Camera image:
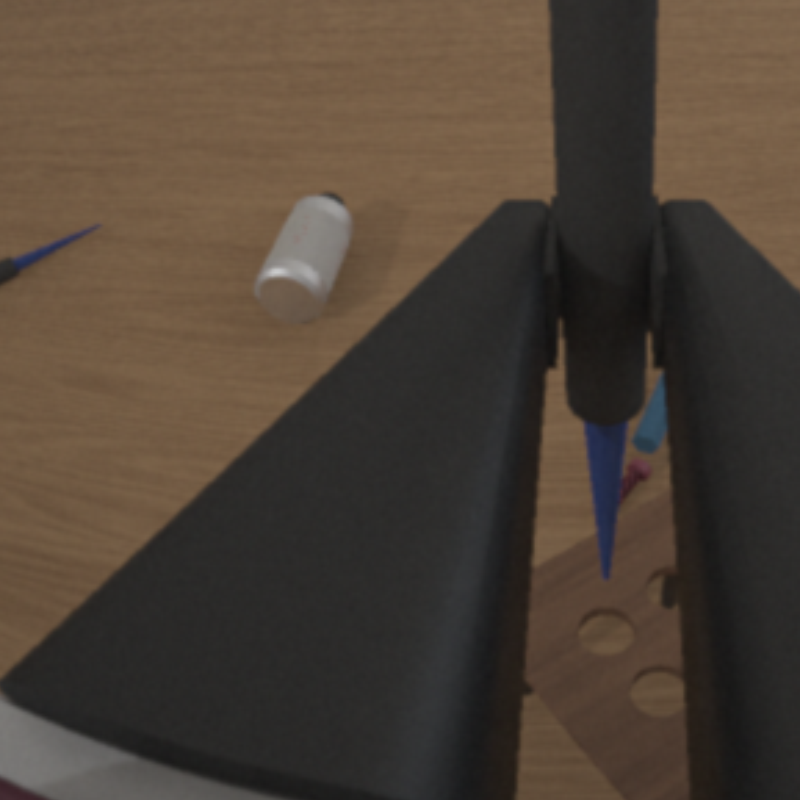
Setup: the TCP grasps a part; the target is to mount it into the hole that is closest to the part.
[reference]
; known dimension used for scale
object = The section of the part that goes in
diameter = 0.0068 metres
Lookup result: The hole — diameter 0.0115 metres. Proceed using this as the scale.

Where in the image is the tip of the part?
(606, 577)
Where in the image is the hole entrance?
(606, 630)
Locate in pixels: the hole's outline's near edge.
(605, 655)
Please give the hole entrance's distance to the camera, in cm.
16.7 cm
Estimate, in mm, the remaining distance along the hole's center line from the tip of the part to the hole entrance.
20.5 mm
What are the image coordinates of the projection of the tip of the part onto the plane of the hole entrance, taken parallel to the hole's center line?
(605, 622)
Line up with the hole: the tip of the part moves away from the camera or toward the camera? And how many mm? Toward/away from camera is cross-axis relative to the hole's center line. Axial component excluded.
Toward, 1.9 mm
